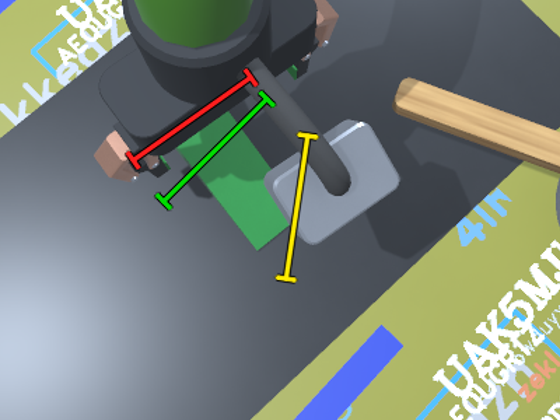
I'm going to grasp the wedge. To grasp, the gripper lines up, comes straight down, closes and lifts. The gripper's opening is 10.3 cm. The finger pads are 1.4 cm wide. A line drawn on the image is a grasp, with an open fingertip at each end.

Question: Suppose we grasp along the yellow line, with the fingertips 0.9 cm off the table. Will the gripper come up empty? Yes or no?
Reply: Yes
